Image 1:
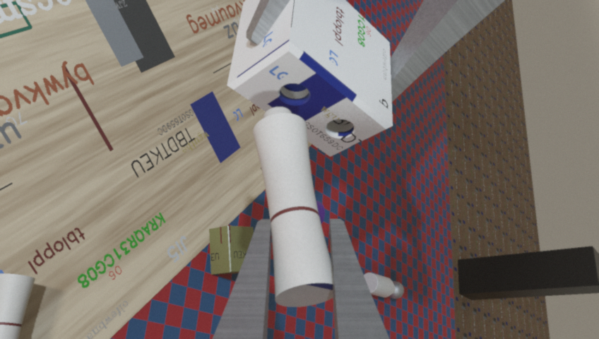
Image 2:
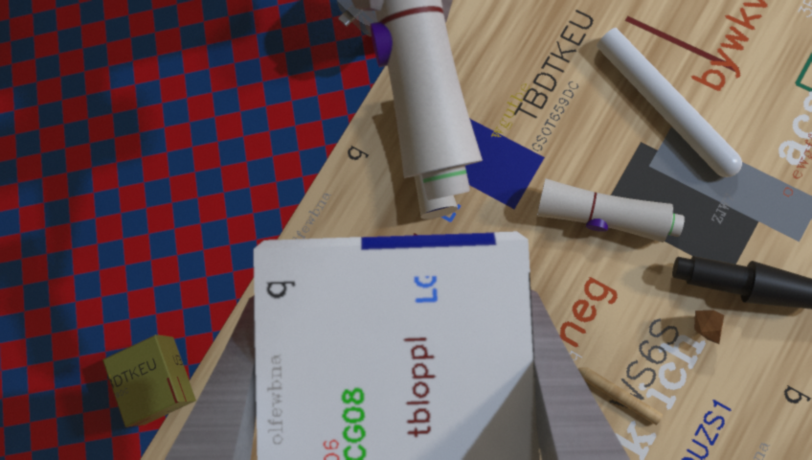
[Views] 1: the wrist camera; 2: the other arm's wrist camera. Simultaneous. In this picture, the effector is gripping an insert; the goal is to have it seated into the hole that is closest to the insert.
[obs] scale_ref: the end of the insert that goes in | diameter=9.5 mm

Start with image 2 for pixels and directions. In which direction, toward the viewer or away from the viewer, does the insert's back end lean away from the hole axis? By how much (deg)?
9° toward
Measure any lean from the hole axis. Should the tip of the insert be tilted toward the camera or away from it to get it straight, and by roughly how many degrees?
Toward the camera, 9°
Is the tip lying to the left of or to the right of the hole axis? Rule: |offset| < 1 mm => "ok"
right
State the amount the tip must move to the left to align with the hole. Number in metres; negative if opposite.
0.0031
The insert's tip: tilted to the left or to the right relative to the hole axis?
right
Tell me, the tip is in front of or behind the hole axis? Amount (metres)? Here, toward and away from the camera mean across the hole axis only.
0.0035 m behind
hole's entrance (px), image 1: [294, 94]
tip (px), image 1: [277, 115]
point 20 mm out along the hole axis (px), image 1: [289, 141]
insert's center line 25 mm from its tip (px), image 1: [288, 180]
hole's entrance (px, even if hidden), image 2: [436, 239]
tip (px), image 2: [448, 195]
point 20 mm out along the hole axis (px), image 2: [432, 146]
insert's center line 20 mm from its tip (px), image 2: [429, 105]
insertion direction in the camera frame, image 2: [0.04, 0.99, -0.10]
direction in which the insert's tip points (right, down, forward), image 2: [0.21, 0.98, 0.04]
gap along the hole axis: 0.0097 m
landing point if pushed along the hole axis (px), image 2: [450, 240]
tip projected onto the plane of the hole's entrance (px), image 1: [280, 93]
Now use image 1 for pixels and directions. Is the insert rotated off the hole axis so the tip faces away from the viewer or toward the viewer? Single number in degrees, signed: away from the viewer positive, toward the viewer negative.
-1
